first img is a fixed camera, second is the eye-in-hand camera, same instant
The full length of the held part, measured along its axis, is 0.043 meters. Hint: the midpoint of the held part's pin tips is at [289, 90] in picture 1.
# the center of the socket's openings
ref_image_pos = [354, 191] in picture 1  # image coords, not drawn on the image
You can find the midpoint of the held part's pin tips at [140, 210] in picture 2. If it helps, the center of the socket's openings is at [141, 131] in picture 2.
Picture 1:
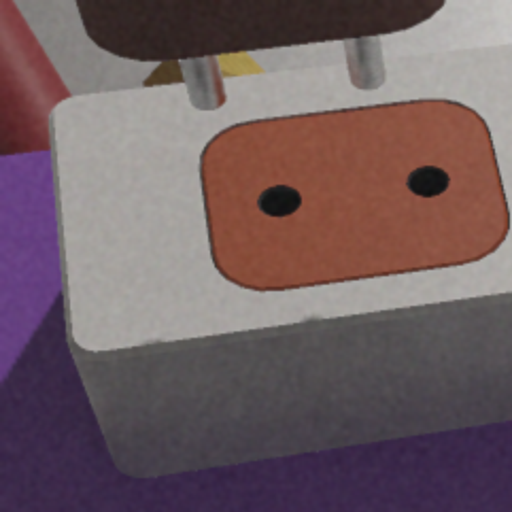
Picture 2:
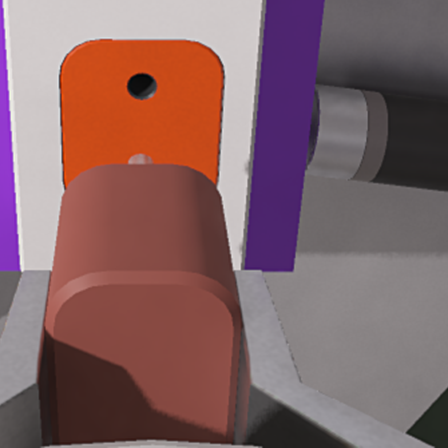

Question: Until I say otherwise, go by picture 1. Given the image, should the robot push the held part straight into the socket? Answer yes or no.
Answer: No. Shift the held part 5.5 mm right. Then guide it straight in.
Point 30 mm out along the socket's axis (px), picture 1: [320, 7]
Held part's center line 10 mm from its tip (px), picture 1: [275, 26]
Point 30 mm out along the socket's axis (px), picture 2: [142, 226]
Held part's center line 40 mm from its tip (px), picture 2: [142, 387]
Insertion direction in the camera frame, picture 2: [0.00, -0.45, 0.89]
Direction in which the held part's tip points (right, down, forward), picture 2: [0.00, -0.45, 0.89]
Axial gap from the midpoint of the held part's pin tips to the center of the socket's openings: 17.8 mm
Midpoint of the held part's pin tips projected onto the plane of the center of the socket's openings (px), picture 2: [139, 156]
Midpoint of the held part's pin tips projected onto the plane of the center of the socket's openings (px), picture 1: [311, 195]
